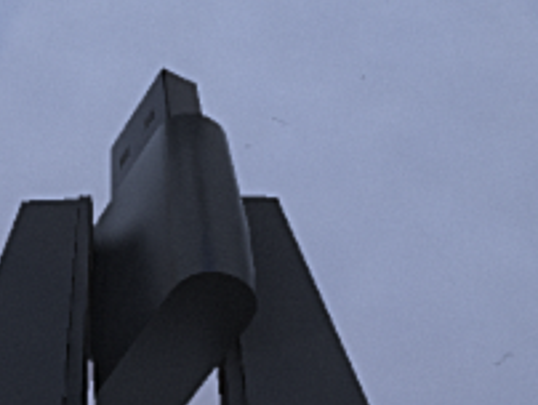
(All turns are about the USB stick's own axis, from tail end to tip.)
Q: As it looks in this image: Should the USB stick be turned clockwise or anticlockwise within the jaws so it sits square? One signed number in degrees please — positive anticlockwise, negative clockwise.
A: +30

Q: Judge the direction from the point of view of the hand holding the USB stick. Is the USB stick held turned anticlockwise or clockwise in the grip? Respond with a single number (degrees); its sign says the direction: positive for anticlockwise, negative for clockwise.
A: -30

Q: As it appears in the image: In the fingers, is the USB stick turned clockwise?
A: Yes
